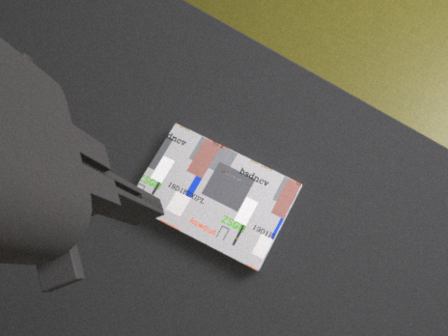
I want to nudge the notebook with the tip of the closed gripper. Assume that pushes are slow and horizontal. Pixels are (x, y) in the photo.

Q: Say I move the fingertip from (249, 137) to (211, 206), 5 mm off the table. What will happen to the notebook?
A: It slides along with almost no turn.
